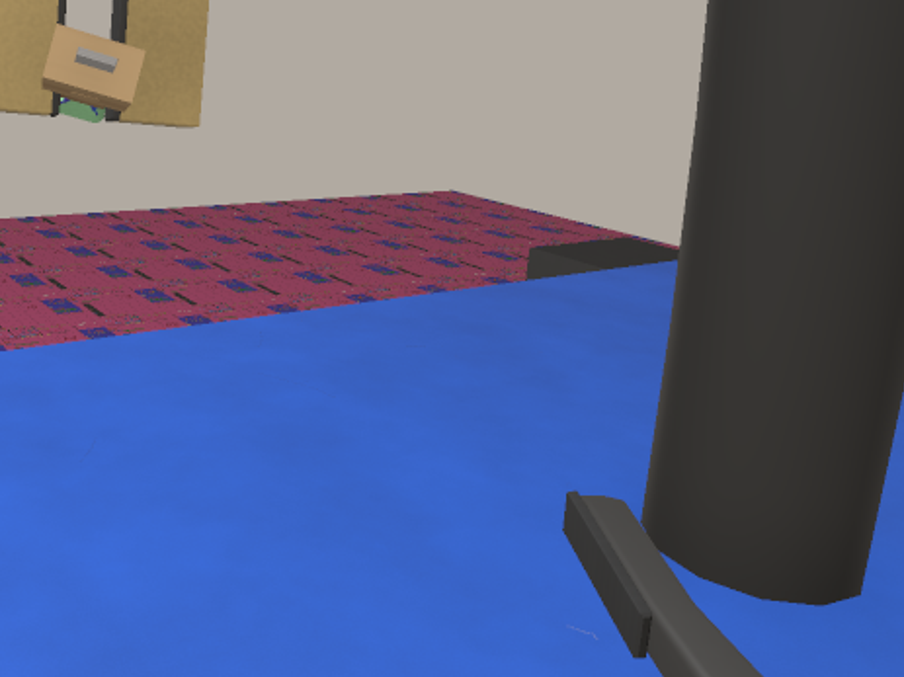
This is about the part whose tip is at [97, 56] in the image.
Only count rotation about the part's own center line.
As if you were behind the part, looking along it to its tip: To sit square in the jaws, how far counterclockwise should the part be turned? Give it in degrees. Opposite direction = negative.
-11.4
